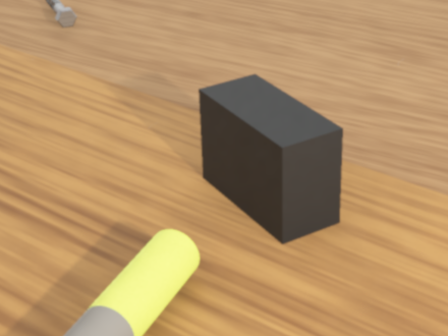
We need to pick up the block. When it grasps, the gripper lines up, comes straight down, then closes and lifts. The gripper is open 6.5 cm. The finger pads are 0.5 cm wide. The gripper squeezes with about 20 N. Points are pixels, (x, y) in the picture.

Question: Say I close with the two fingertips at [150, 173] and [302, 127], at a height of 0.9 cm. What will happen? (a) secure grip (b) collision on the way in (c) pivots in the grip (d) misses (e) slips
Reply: a
